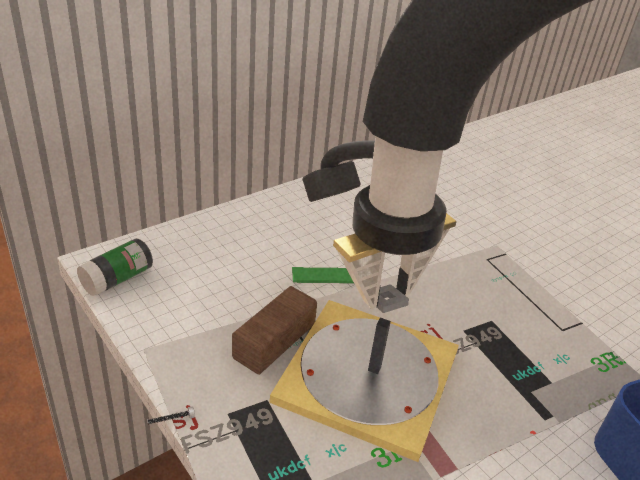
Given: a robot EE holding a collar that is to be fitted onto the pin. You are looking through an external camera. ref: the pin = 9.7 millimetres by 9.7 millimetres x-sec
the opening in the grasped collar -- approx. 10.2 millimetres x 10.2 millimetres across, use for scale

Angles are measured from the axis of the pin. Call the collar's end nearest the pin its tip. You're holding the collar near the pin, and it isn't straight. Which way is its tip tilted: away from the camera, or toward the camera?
toward
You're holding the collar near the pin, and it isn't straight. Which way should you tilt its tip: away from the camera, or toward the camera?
away
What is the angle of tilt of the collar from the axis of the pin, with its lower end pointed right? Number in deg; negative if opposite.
4
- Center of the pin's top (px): [383, 322]
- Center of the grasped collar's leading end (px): [386, 301]
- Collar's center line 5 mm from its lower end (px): [387, 296]
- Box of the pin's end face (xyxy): [376, 317, 390, 328]
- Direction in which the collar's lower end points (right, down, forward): [-0.05, 0.88, 0.46]
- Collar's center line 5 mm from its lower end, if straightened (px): [387, 297]
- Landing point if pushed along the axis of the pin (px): [382, 322]
